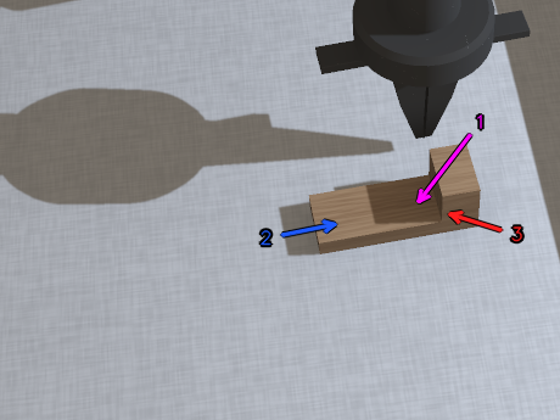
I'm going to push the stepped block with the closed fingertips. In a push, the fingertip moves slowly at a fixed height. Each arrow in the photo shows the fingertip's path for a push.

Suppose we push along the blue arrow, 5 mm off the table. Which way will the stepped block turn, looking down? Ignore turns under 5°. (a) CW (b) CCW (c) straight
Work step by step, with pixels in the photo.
The push goes from [283, 234] to [334, 224].
In the photo, it goes mostly right.
The center of mass is at [413, 201]. Projected to the push's height, it's at [413, 208].
The push's line passes through the center of mass.
Pushing right, through the center of mass, slides it with almost no turn.
Answer: c
